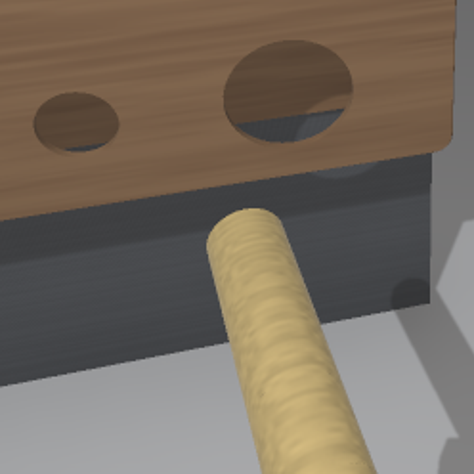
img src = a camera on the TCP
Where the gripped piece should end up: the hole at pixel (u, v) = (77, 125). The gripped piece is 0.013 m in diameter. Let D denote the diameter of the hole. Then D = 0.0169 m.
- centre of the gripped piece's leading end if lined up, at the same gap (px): (44, 279)
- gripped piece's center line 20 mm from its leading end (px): (271, 321)
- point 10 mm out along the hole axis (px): (70, 155)
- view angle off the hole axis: 36.5°
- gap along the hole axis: 42.5 mm
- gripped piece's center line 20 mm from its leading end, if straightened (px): (251, 330)

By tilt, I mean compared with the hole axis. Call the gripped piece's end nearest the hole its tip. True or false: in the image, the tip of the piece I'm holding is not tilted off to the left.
False

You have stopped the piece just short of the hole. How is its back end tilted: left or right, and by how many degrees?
Right, 7.9°
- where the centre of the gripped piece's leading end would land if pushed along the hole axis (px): (232, 94)
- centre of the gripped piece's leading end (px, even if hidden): (243, 234)

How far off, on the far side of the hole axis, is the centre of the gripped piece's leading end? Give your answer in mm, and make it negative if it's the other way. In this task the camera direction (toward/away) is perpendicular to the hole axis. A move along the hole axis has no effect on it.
-9.2

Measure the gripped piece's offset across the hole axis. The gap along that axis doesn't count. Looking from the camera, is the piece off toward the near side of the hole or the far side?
Near side

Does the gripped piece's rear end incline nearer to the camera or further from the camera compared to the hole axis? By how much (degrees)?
4.0° nearer

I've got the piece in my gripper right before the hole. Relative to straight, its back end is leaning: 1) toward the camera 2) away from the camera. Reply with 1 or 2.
1
